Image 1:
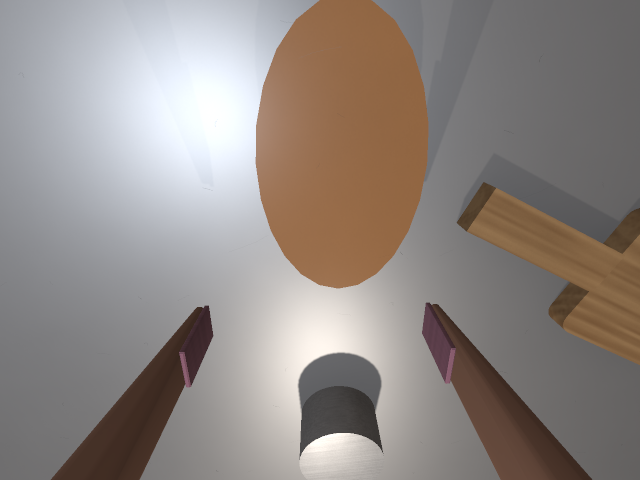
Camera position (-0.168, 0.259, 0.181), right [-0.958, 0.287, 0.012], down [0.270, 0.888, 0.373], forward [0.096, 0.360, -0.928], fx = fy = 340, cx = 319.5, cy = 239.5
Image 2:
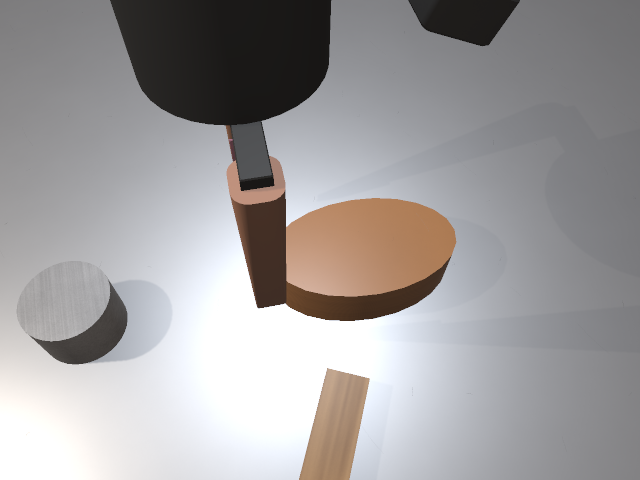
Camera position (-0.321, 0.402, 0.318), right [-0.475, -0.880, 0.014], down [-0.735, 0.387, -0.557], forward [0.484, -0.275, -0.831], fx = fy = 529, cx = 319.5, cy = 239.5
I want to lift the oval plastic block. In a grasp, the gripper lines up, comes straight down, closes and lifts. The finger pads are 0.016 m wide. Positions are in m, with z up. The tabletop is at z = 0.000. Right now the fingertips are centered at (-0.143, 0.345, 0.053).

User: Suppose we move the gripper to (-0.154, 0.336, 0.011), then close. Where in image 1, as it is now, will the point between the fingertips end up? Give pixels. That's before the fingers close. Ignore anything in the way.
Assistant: (331, 255)

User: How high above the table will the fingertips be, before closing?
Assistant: 0.011 m

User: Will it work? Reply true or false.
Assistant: false

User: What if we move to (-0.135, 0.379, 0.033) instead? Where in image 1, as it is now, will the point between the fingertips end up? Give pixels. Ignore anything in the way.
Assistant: (323, 351)

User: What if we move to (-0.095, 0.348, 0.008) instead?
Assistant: (241, 298)

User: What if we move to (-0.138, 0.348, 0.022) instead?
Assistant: (310, 292)
